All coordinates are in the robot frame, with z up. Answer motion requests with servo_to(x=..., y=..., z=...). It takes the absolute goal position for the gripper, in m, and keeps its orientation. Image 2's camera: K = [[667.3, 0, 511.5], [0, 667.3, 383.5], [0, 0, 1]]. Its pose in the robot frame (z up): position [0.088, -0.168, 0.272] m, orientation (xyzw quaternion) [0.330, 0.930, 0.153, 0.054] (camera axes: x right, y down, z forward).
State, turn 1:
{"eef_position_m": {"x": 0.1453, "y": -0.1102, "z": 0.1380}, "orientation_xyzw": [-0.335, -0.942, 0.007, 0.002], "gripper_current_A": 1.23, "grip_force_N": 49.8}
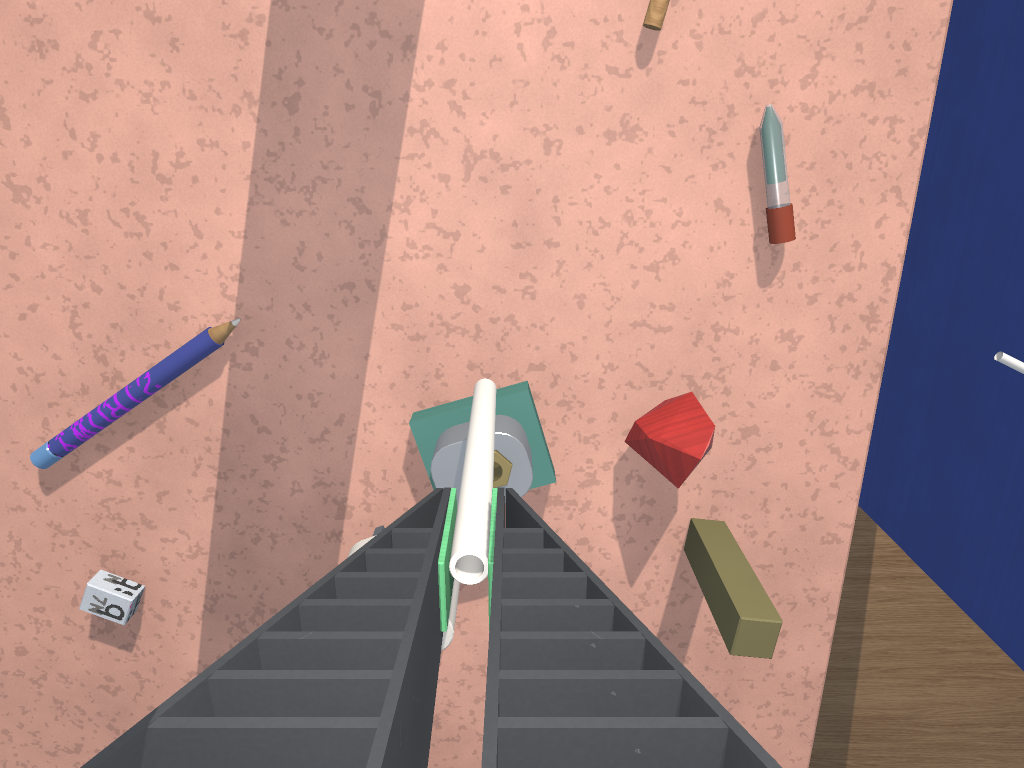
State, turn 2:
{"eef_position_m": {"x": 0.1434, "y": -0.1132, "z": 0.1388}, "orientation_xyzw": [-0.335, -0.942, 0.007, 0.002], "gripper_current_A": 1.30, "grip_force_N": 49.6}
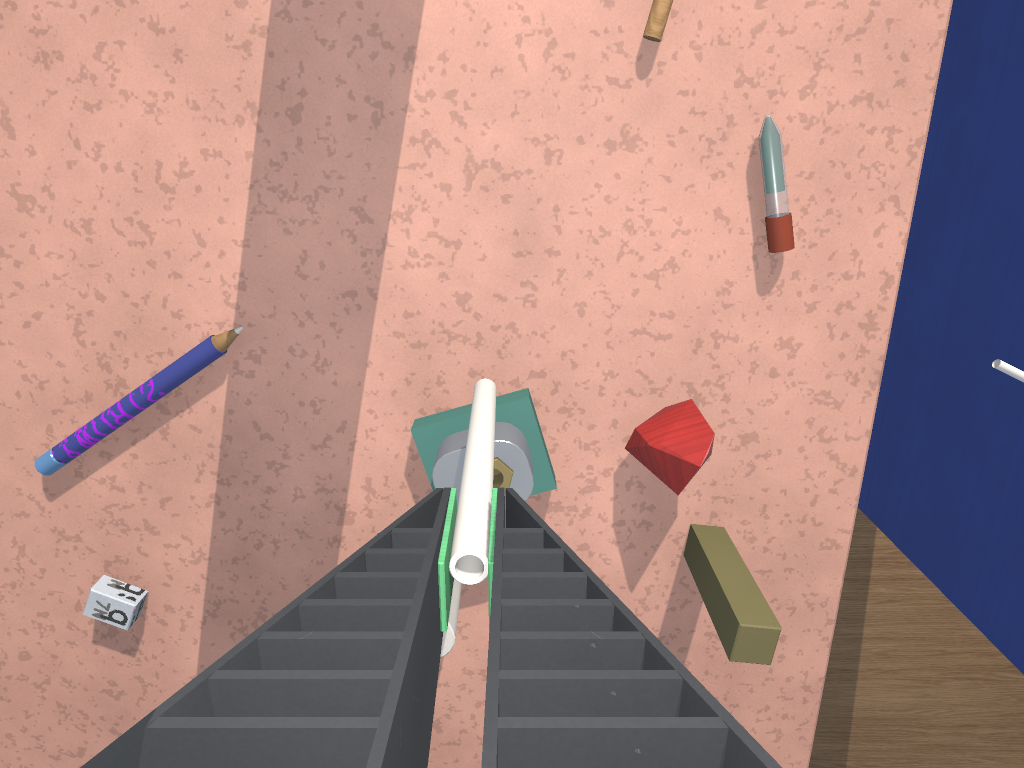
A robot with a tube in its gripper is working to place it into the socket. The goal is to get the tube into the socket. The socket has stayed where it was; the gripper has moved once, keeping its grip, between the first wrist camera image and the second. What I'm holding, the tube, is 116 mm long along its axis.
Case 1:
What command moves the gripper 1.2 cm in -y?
servo_to(x=0.1434, y=-0.1252, z=0.1388)
